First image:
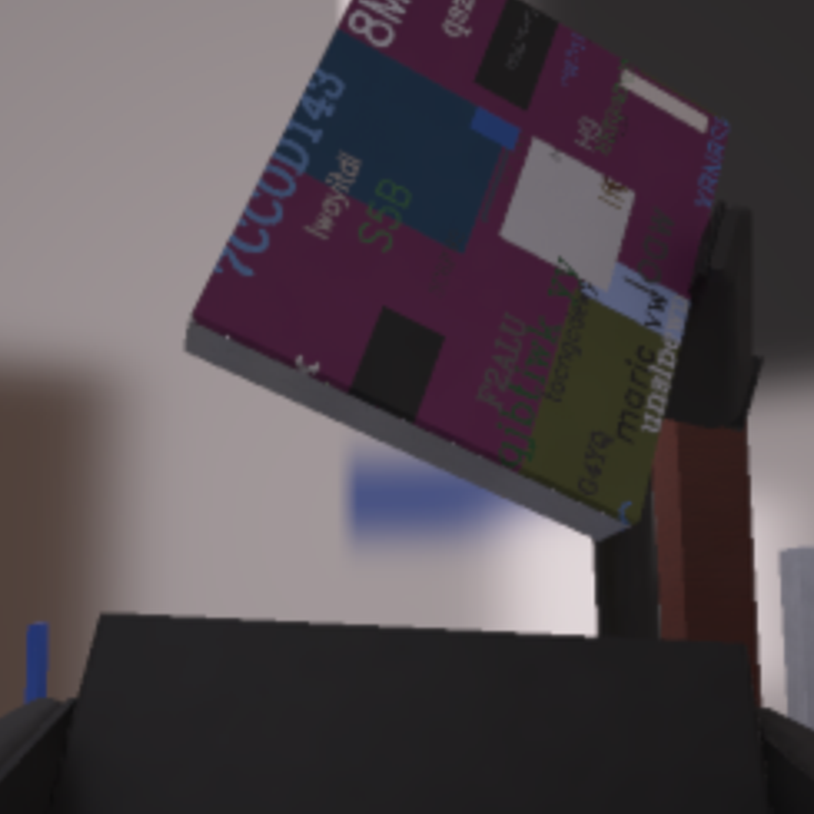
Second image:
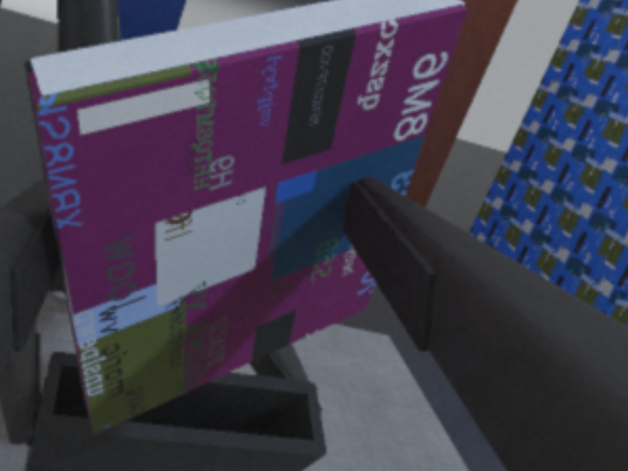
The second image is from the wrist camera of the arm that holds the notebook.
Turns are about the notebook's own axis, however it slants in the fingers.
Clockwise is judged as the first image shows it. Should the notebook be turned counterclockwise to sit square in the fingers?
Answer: Yes
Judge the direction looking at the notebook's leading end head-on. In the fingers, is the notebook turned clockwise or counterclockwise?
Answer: Clockwise
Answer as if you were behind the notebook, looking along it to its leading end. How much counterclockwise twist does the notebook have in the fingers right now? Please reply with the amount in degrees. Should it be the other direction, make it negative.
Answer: +23.2
